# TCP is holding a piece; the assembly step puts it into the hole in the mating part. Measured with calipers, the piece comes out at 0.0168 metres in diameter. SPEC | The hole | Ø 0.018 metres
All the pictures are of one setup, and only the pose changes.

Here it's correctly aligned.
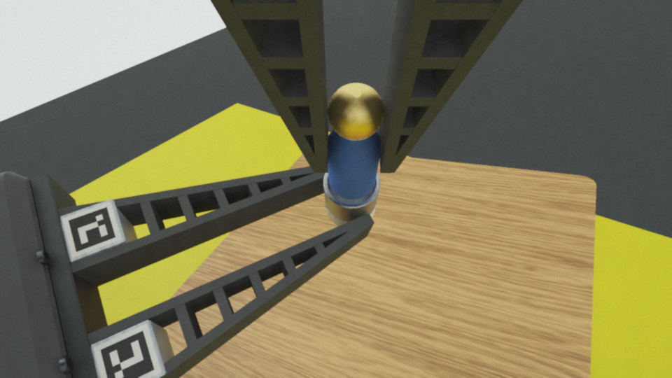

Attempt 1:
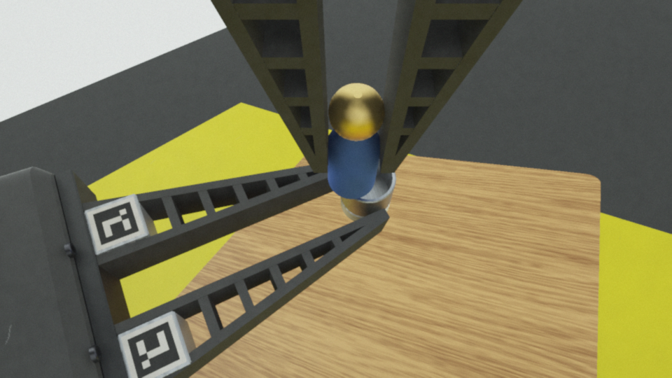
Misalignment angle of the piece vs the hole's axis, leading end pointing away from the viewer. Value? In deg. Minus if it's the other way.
0
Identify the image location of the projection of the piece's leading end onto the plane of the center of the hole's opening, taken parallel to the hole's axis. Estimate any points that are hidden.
[351, 183]
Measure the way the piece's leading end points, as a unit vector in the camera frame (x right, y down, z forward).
[0.00, 0.42, 0.91]

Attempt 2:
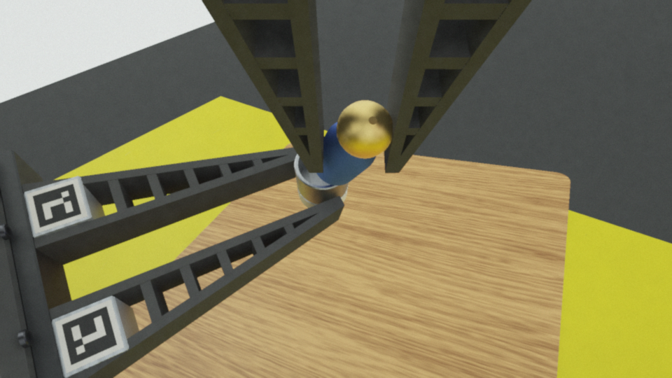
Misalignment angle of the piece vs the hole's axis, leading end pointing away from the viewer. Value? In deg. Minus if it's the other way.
15
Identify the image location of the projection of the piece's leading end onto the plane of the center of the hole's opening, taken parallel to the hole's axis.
[336, 166]
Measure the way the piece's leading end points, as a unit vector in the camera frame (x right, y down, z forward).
[-0.19, 0.16, 0.97]

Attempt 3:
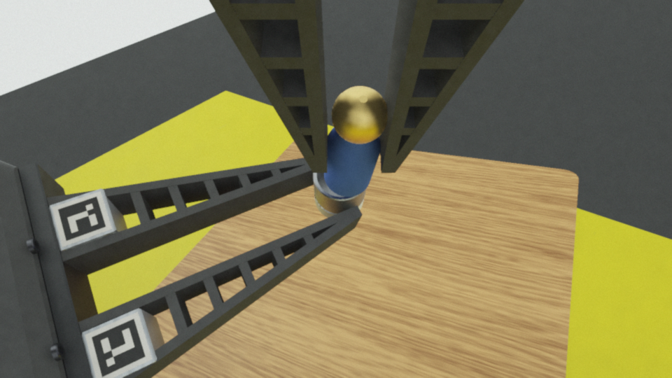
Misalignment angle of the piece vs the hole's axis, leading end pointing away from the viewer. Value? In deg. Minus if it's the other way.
1
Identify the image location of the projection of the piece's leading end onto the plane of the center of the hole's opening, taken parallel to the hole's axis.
[346, 180]
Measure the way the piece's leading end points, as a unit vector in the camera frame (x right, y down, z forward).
[-0.06, 0.37, 0.93]

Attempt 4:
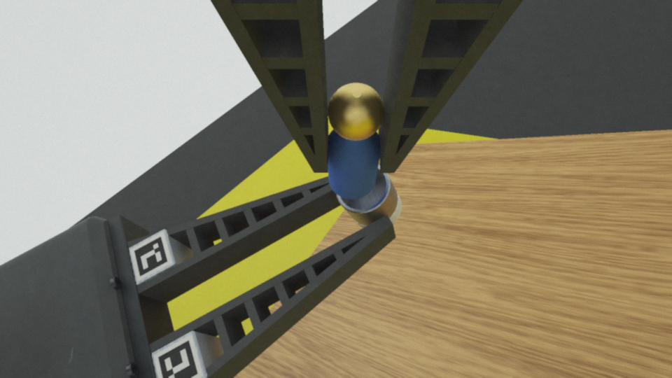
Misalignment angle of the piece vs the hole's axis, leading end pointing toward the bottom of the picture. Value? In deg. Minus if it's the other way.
0
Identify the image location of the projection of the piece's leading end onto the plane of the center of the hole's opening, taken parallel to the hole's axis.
[356, 184]
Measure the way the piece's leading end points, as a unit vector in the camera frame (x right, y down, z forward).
[0.00, 0.43, 0.90]

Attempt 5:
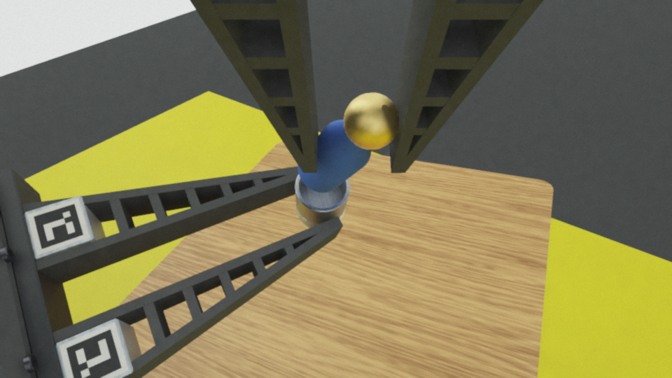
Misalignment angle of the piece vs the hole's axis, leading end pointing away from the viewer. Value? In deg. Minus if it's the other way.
4
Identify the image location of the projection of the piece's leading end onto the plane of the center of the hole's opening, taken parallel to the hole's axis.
[319, 181]
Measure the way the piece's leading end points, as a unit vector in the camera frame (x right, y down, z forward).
[-0.39, 0.29, 0.87]

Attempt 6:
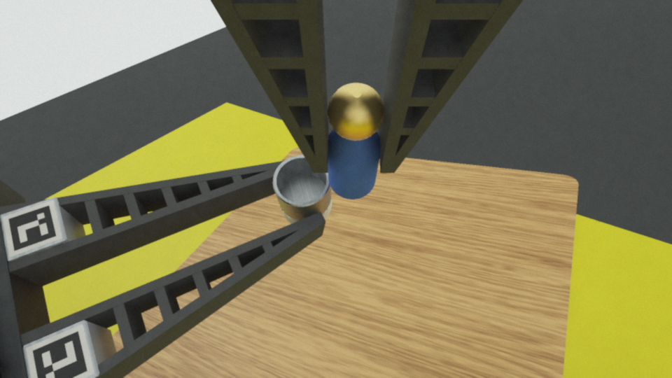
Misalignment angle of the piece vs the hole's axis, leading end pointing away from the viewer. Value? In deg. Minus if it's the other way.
0
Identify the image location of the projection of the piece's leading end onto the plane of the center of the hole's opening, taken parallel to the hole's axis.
[352, 178]
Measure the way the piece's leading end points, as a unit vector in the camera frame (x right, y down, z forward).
[0.00, 0.43, 0.90]

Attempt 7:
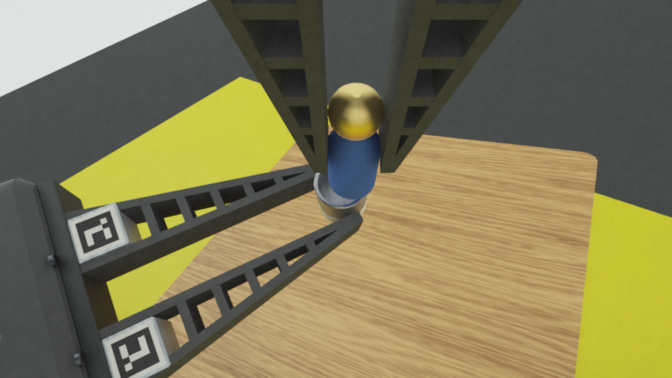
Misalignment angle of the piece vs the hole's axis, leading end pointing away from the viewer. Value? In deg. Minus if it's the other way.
-5
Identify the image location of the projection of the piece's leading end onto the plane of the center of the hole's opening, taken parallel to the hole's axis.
[351, 186]
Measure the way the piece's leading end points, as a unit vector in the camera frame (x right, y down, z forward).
[0.00, 0.43, 0.90]
